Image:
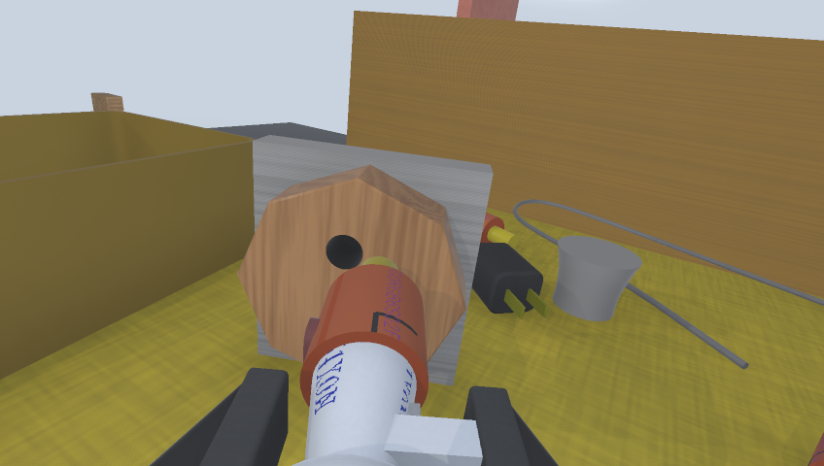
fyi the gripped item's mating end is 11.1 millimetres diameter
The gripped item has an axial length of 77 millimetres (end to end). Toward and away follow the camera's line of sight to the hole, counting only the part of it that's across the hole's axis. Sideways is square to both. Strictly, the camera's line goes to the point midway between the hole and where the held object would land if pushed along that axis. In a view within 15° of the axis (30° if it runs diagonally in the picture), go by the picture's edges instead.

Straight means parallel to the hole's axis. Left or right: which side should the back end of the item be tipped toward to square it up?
Left
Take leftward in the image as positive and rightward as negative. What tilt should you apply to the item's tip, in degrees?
-6°
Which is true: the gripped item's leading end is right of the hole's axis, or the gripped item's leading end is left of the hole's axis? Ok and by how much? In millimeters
Right, 11.6 mm
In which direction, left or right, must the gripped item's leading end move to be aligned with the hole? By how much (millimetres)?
Left, 11.6 mm
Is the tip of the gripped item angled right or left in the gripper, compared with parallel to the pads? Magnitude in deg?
0 deg
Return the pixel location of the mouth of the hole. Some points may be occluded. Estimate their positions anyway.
(344, 252)
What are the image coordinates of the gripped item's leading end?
(378, 273)
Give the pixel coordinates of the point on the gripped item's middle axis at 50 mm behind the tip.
(360, 413)
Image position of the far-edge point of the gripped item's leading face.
(371, 288)
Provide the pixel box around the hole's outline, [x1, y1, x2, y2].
[325, 234, 362, 269]
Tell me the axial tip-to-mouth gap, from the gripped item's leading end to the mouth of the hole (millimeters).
11.1 mm
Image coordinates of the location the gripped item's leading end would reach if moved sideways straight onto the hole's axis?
(334, 268)
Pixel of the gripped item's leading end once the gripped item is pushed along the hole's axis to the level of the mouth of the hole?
(385, 257)
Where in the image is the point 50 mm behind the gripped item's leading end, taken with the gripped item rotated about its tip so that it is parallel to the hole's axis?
(325, 409)
